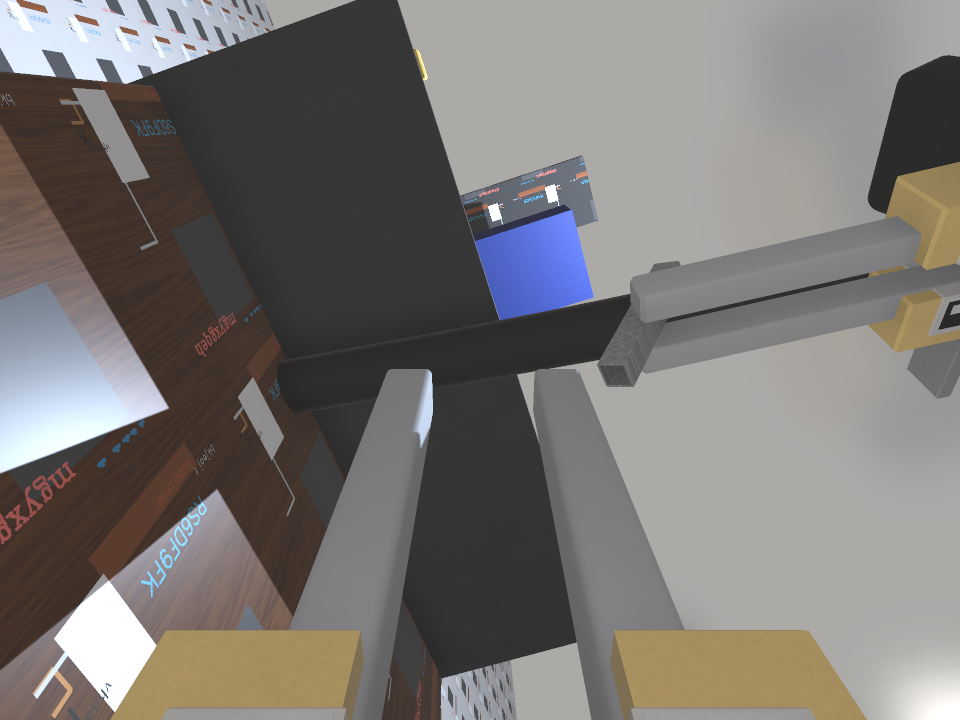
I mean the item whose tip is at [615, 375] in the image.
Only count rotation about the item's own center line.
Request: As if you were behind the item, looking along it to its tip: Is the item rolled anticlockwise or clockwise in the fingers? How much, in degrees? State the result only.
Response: 17° clockwise
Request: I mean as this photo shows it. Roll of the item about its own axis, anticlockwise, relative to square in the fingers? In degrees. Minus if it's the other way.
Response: 17
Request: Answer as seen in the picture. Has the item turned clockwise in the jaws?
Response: no
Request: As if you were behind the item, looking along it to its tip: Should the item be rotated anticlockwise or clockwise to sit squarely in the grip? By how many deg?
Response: 17° anticlockwise
